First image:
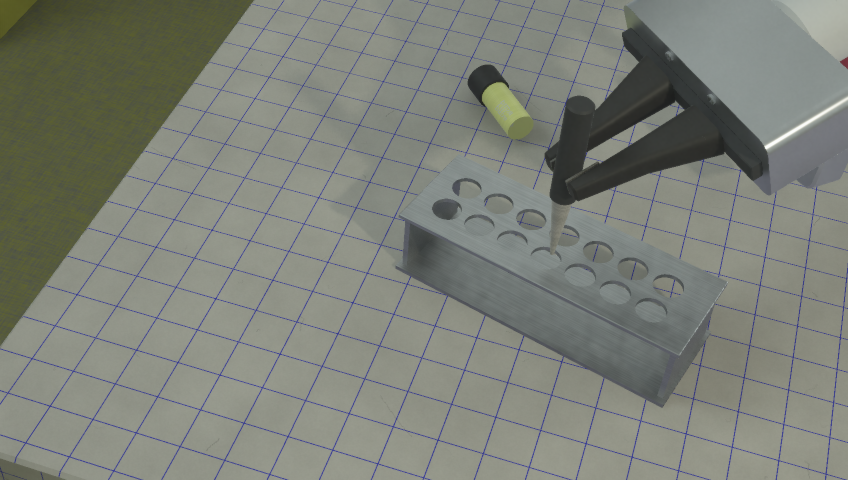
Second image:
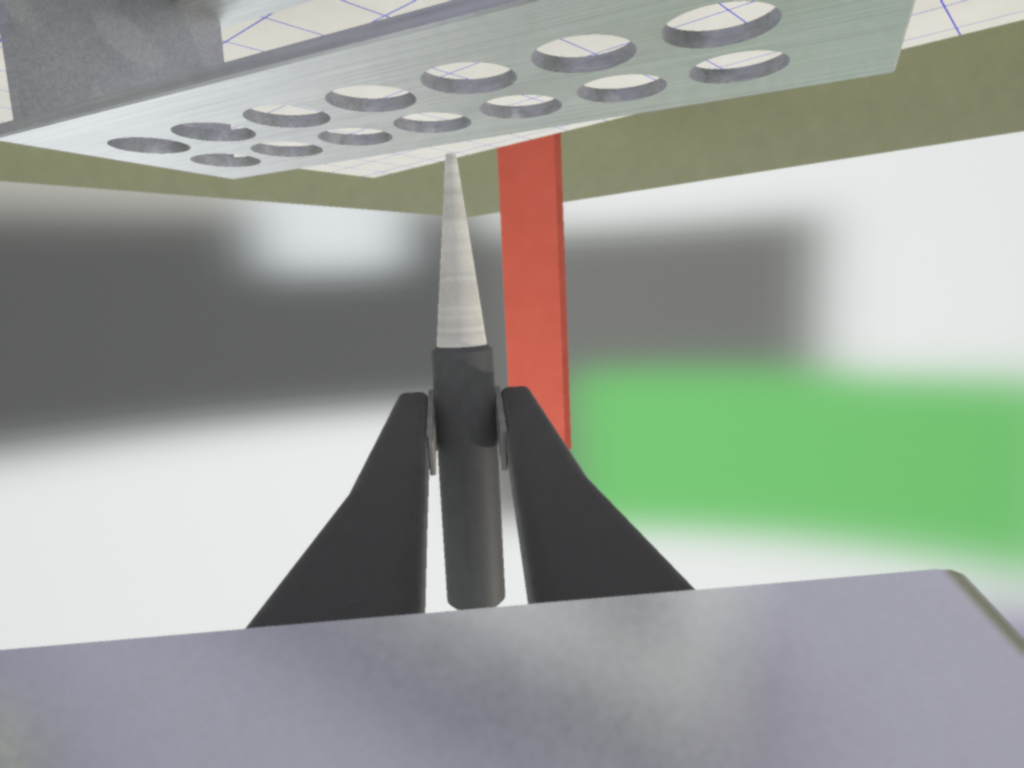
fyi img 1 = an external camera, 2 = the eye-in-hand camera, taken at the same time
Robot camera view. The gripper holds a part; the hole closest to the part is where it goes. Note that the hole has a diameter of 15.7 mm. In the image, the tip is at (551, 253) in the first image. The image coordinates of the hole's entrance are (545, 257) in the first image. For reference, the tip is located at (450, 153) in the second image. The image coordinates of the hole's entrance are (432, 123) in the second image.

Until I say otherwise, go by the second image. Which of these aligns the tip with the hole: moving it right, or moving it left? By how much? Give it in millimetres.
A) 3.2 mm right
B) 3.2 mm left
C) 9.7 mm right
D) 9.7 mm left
B
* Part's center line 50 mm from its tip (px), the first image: (566, 179)
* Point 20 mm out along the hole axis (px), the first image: (551, 229)
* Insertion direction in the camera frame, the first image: [-0.06, 0.70, 0.71]
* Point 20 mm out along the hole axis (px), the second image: (439, 225)
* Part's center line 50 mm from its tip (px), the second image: (464, 397)
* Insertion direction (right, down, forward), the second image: [-0.04, -0.99, -0.14]
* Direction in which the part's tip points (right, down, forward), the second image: [-0.04, -0.99, -0.14]
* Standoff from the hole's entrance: 6.1 mm
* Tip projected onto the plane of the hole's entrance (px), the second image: (448, 122)
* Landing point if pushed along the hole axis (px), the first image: (550, 261)

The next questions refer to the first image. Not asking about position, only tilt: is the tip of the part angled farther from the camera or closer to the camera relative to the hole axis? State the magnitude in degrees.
0°
